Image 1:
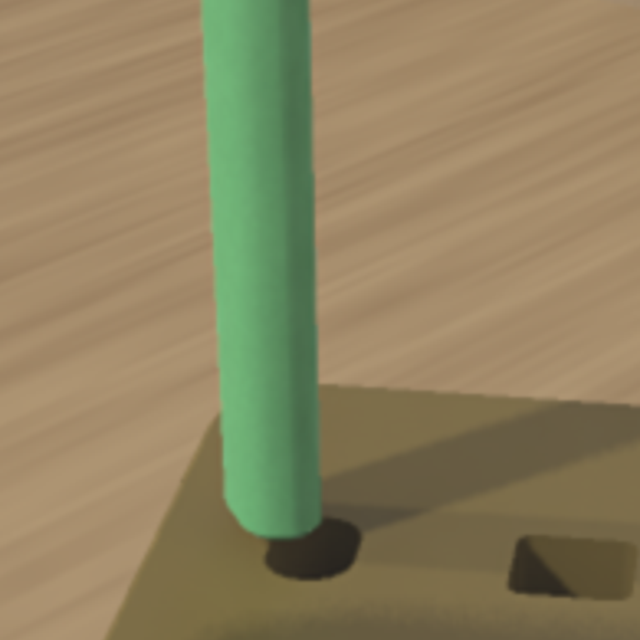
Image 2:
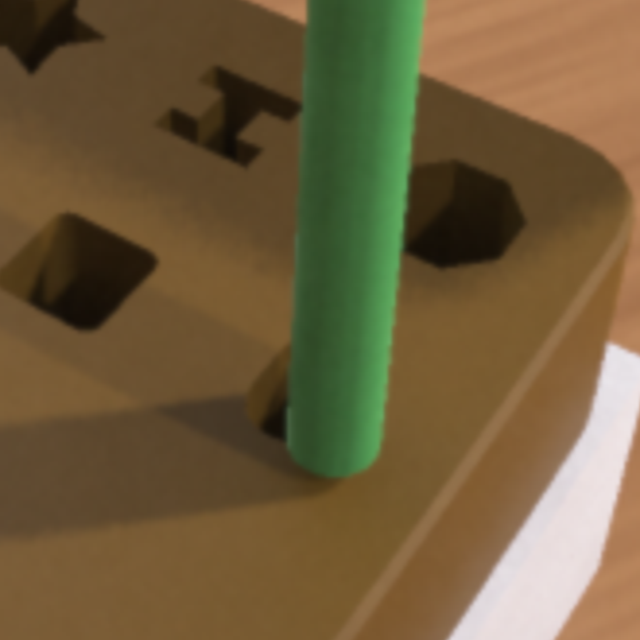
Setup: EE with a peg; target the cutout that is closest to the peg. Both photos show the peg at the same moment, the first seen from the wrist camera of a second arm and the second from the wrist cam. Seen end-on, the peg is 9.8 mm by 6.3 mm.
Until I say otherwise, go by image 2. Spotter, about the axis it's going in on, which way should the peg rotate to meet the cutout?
Clockwise

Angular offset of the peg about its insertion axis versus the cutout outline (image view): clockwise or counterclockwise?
counterclockwise

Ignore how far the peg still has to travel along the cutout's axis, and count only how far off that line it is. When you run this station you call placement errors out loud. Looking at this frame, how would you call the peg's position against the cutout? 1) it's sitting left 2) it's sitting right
2

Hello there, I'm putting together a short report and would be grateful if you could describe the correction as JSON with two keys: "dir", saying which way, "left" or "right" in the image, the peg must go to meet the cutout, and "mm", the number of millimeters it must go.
{"dir": "left", "mm": 1.9}

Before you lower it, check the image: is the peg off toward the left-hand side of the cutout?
No

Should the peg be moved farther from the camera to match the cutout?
Yes
